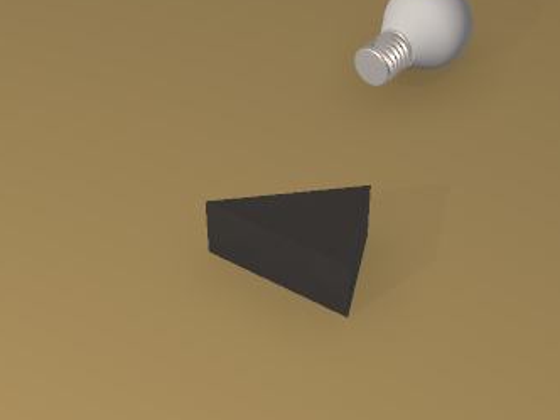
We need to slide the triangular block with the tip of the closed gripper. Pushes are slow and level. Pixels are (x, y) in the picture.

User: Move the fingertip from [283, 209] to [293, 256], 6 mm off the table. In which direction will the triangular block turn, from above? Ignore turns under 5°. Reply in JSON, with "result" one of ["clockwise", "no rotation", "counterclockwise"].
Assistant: {"result": "counterclockwise"}
